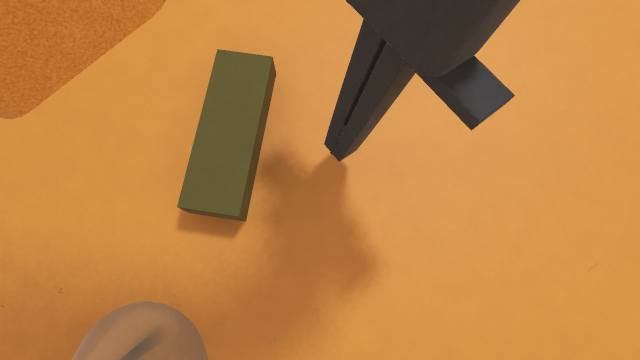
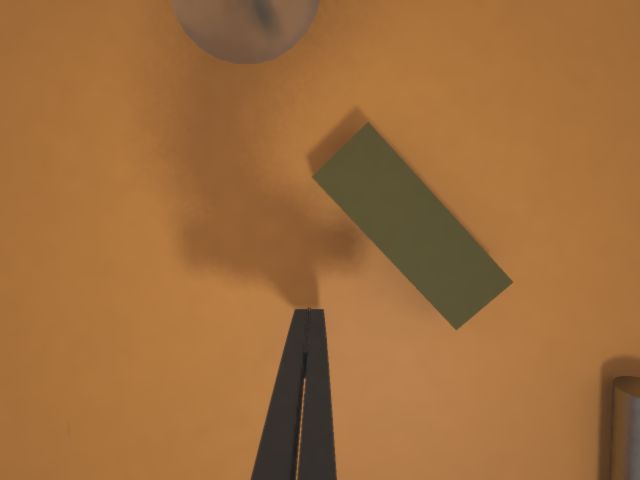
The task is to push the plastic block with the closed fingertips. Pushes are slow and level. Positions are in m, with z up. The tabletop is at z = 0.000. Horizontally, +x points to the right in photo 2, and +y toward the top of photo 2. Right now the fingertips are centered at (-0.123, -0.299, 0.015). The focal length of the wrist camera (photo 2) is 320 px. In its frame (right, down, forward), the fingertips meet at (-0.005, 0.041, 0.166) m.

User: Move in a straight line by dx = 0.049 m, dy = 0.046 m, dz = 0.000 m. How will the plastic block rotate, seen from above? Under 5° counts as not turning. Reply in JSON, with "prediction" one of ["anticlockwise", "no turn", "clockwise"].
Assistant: {"prediction": "no turn"}
